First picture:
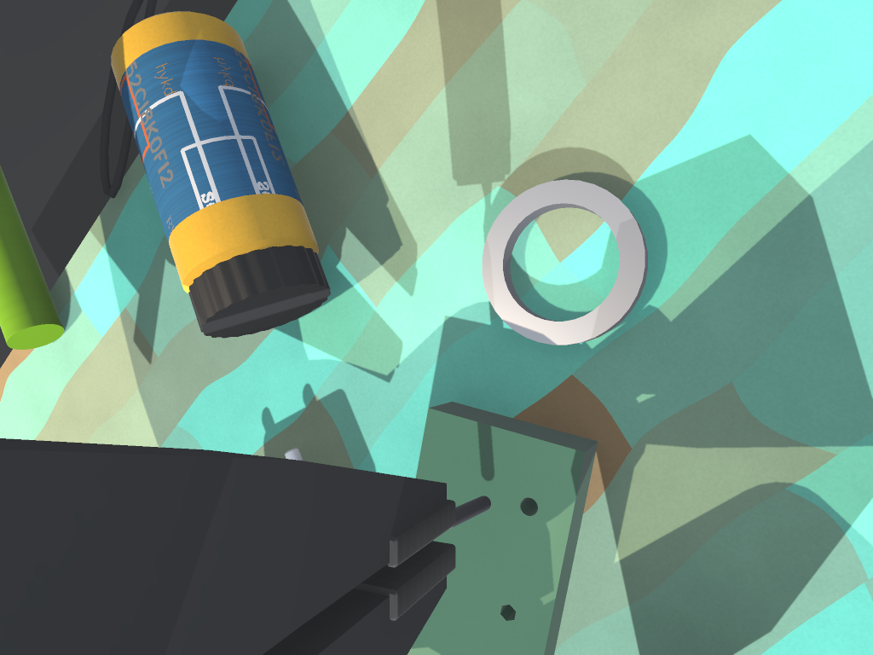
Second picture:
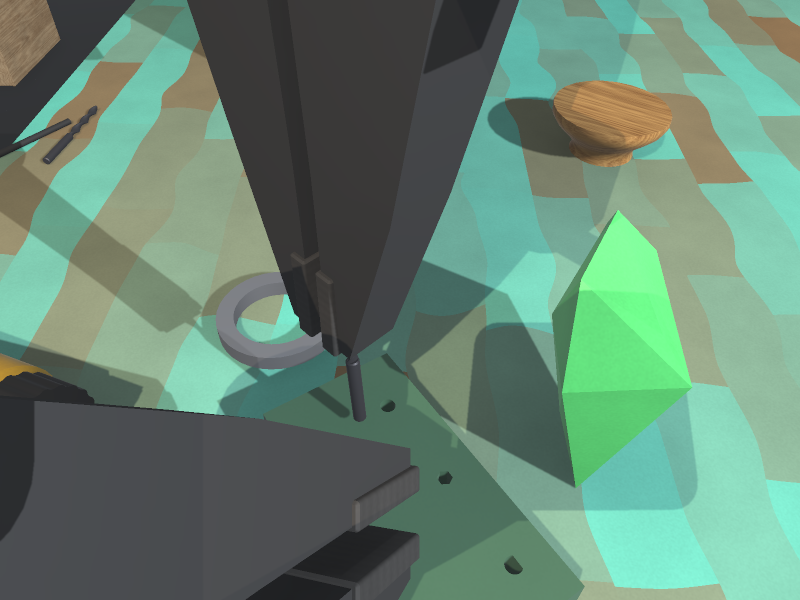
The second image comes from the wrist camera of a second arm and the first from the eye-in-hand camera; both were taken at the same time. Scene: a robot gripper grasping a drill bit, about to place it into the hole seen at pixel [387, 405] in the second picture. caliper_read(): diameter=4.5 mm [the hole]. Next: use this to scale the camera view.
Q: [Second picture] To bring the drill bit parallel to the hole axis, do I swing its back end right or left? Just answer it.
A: Right

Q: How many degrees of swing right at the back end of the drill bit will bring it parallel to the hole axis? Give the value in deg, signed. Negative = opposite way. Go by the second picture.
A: 3

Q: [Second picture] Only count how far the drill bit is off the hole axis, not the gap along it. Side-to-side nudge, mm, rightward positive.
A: 8.0 mm

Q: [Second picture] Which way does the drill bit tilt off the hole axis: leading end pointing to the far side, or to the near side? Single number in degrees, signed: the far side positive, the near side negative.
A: -4

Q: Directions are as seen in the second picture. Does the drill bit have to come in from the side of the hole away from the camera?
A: No
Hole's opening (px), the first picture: [529, 506]
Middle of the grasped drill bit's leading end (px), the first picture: [484, 503]
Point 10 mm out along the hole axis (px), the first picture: [516, 517]
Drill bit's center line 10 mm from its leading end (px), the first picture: [469, 510]
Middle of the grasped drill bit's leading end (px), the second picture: [359, 417]
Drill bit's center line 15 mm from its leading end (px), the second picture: [355, 381]
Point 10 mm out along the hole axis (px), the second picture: [388, 384]
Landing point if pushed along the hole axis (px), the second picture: [360, 425]
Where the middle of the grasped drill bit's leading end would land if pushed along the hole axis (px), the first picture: [489, 499]
